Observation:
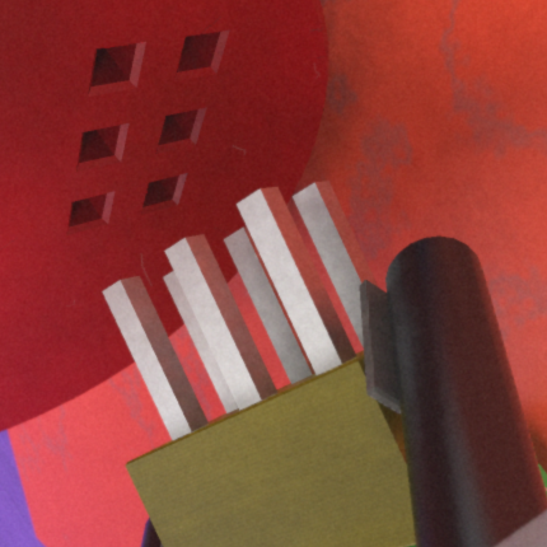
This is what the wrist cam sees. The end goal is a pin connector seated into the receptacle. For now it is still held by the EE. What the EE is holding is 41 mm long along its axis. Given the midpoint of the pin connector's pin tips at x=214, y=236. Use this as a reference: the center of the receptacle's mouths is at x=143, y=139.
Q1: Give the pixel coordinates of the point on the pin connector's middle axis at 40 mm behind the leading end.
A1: x=349, y=525
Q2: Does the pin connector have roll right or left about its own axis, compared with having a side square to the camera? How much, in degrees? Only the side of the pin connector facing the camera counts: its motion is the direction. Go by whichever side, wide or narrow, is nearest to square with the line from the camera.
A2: left, 36 degrees
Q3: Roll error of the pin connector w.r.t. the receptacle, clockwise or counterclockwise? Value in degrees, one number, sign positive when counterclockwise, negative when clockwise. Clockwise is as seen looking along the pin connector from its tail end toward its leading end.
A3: -22
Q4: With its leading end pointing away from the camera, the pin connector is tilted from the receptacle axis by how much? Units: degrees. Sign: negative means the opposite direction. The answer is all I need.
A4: -18
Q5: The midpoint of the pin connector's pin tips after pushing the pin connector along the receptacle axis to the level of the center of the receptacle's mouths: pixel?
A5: x=141, y=140
